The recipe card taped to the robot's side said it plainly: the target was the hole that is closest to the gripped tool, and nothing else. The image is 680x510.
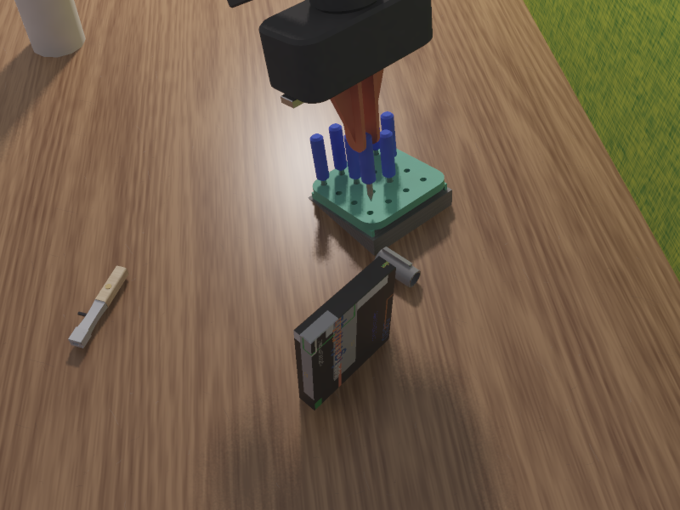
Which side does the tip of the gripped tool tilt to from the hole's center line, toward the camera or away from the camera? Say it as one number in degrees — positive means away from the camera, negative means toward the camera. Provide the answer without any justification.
0
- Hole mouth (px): (370, 212)
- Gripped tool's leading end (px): (371, 201)
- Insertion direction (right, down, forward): [0.12, 0.74, 0.66]
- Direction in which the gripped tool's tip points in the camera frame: [0.12, 0.75, 0.66]
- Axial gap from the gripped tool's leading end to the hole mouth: 12 mm
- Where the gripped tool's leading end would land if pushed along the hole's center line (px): (372, 211)
